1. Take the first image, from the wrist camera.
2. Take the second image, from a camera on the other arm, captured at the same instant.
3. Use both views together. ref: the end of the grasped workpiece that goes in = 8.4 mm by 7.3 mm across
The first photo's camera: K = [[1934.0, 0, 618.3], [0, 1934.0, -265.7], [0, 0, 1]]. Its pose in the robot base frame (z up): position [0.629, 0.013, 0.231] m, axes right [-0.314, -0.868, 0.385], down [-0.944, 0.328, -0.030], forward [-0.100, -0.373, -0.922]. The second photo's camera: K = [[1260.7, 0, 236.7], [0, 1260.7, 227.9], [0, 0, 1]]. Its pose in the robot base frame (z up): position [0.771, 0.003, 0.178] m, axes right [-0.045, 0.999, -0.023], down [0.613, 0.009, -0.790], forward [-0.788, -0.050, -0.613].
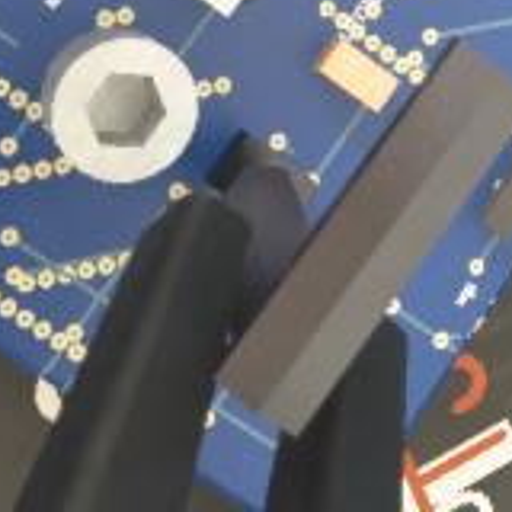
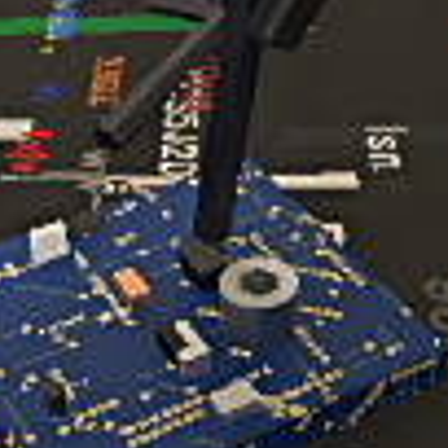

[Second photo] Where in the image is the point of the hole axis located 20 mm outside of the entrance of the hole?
[257, 198]
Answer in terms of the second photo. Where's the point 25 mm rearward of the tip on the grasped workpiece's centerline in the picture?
[226, 137]
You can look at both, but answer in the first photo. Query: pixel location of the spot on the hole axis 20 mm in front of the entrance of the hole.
[157, 141]
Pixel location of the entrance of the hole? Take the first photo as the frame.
[125, 110]
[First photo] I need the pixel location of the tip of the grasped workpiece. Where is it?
[262, 199]
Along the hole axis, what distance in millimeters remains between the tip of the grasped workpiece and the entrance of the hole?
0.8 mm
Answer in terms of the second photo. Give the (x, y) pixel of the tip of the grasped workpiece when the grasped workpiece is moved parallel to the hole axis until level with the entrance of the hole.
[211, 234]
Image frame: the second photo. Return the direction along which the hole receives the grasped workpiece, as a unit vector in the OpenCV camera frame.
[0.02, 0.79, 0.61]
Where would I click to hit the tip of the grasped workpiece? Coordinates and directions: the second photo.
[211, 231]
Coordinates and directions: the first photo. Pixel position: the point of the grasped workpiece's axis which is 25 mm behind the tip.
[269, 239]
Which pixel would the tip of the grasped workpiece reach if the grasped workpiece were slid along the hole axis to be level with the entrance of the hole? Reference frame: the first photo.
[260, 198]
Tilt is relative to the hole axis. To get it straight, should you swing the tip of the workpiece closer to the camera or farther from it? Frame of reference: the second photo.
closer
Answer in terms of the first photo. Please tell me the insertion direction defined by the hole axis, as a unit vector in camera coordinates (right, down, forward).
[-0.39, 0.03, 0.92]
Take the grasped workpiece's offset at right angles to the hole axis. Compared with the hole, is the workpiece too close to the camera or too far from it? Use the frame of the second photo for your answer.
Too far
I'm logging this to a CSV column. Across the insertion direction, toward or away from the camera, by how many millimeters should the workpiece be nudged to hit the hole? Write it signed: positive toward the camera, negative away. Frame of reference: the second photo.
15.3
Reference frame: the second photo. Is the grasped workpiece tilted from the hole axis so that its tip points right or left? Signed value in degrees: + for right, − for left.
-9
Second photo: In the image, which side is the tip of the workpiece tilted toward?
Left
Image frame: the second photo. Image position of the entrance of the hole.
[258, 282]
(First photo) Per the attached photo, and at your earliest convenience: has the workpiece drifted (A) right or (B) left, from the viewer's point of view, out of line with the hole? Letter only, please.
A
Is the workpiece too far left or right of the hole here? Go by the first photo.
right
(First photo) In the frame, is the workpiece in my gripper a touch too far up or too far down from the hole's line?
down
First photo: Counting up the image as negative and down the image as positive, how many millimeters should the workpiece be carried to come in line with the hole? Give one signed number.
-10.4 mm
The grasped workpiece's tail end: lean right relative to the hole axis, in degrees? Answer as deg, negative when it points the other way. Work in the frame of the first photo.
-11
